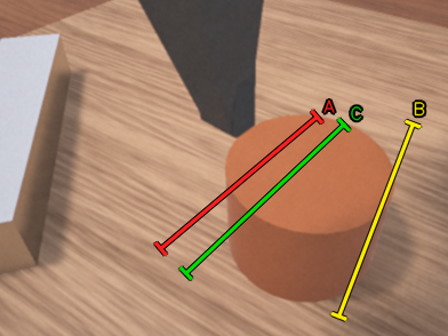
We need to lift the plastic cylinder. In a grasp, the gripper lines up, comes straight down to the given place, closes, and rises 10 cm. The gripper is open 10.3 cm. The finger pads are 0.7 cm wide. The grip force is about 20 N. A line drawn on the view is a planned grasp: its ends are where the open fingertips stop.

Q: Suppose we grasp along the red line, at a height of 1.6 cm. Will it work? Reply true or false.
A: false
